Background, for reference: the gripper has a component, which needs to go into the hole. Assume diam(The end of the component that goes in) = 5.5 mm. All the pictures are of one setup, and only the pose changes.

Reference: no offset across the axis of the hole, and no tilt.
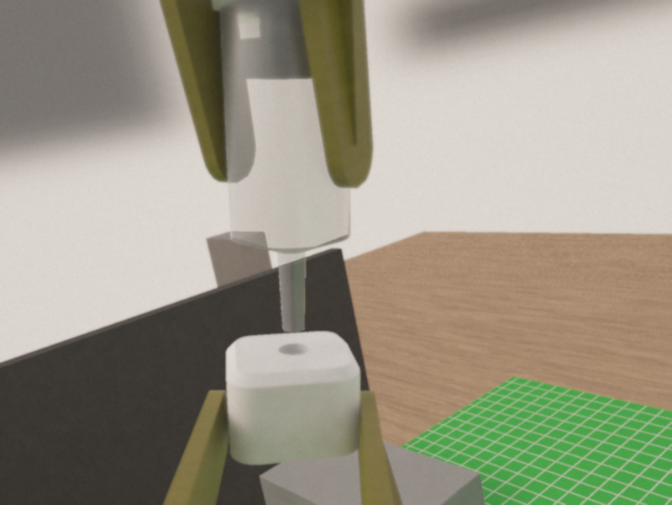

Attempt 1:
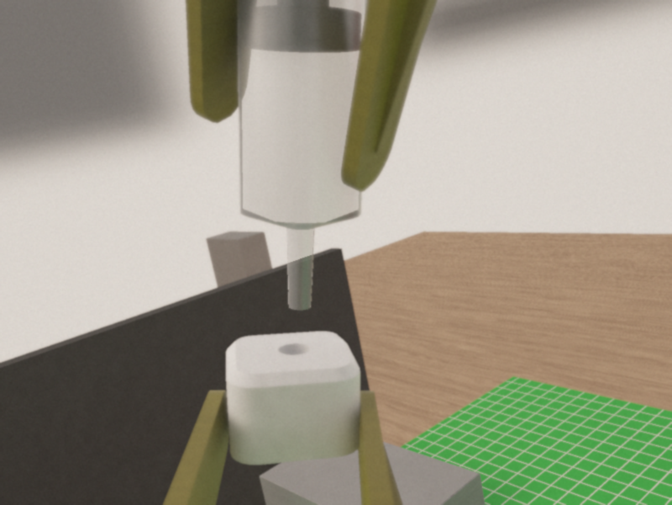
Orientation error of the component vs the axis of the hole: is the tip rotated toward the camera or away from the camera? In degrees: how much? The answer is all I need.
Away, 1°

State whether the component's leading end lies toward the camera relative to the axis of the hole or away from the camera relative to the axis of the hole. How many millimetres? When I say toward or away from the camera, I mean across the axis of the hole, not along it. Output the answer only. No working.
Toward, 0.8 mm

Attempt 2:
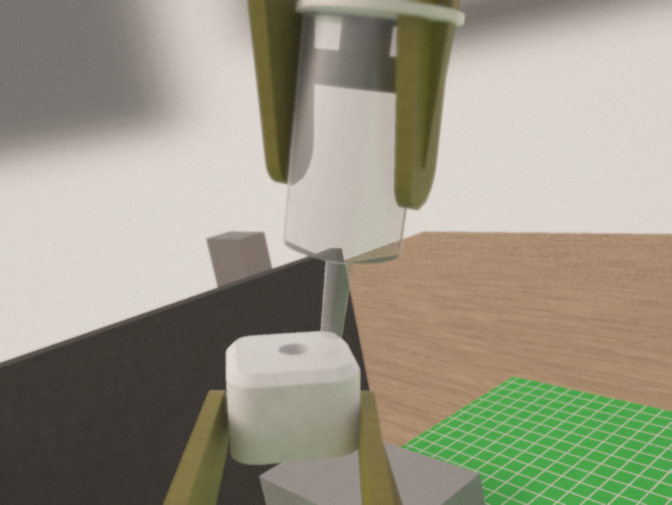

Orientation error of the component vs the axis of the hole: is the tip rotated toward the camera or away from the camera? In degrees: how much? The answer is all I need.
Away, 4°

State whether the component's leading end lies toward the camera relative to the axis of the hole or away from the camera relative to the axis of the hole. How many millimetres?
Away, 1.1 mm

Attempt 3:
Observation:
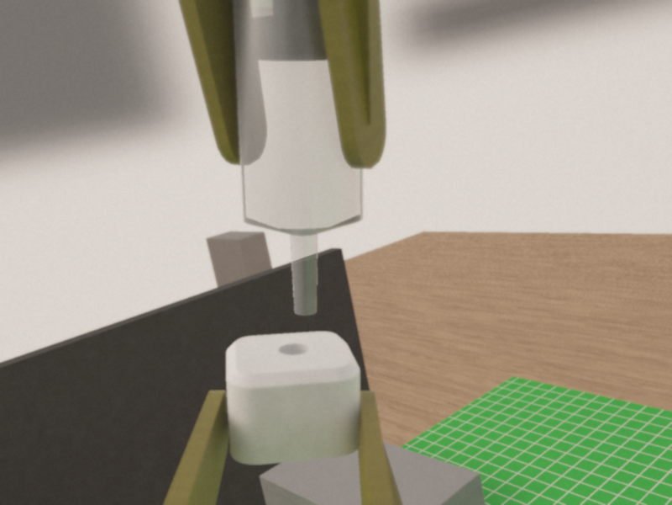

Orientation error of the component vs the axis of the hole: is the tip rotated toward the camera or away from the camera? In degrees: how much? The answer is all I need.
0°

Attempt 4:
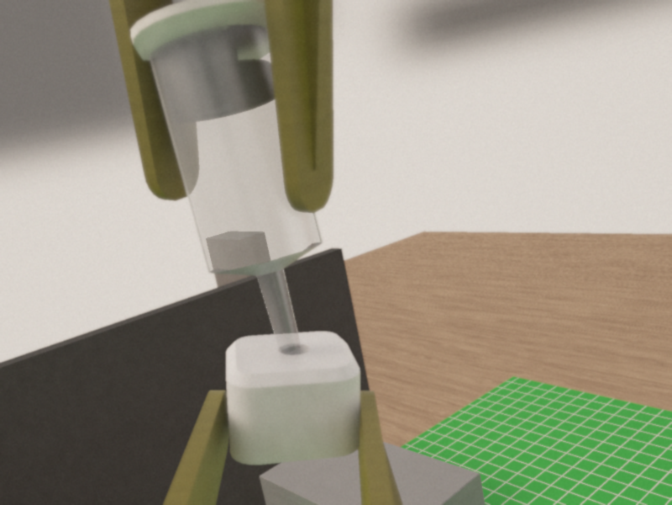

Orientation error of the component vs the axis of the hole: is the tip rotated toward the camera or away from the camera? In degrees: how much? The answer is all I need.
Toward, 8°

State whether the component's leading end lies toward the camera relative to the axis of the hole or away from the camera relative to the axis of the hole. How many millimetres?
Toward, 1.9 mm

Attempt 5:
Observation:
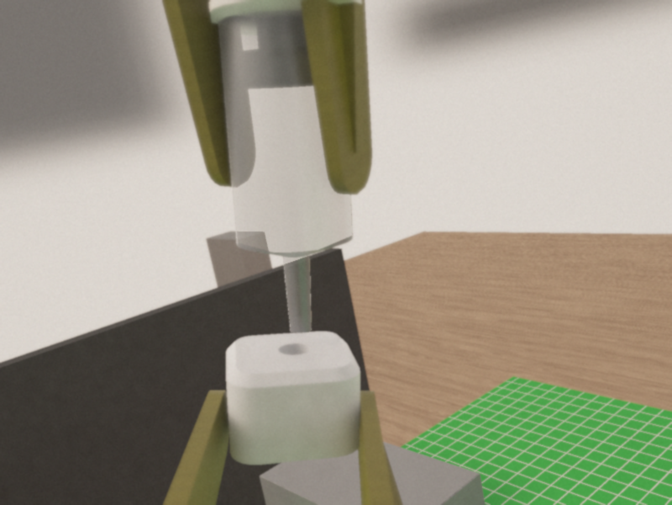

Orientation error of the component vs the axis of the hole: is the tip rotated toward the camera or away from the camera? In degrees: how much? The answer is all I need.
0°

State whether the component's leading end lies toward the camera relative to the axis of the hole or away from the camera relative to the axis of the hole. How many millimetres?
Away, 3.1 mm

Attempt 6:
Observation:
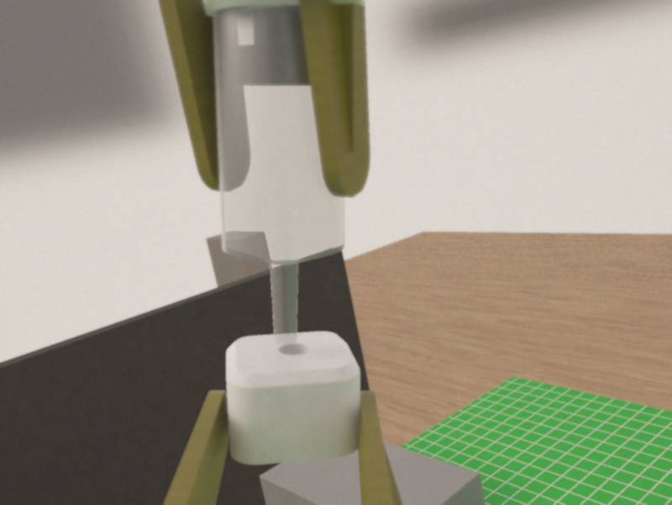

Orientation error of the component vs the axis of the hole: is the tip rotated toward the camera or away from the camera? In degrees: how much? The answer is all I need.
0°

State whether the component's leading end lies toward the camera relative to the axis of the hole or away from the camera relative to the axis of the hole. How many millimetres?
Toward, 2.8 mm

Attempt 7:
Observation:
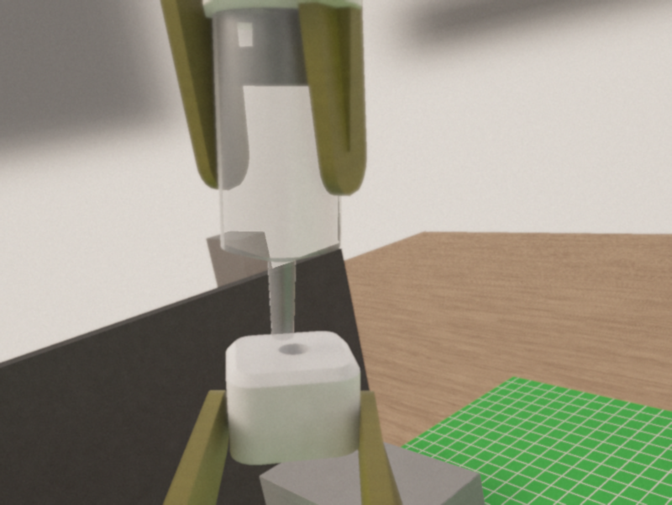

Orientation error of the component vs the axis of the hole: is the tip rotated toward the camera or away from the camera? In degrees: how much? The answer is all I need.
Away, 1°

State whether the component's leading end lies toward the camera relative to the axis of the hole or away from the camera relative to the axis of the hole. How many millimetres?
Toward, 0.4 mm
